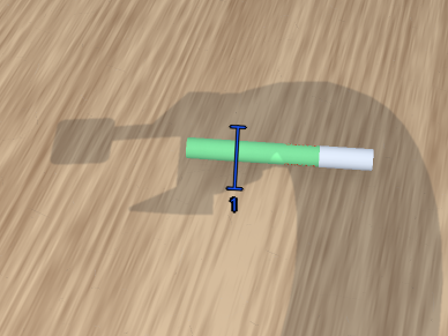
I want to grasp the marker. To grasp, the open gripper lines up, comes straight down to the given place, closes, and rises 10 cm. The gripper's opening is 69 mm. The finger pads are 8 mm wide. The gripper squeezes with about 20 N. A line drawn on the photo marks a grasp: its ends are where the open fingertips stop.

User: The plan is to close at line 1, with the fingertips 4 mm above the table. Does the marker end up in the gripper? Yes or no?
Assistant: Yes
